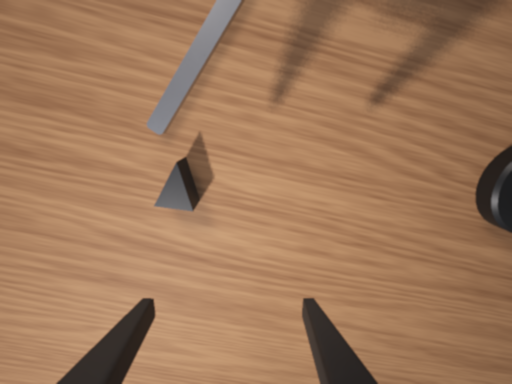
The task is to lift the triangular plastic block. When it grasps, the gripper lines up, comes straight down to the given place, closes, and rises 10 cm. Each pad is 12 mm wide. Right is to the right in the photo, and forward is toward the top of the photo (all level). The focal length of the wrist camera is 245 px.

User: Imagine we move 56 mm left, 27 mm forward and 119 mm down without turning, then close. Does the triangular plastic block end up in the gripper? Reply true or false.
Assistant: true

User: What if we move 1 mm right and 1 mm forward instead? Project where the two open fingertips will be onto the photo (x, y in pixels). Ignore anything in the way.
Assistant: (155, 304) and (303, 304)

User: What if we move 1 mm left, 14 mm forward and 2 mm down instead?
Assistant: (149, 278) and (300, 278)
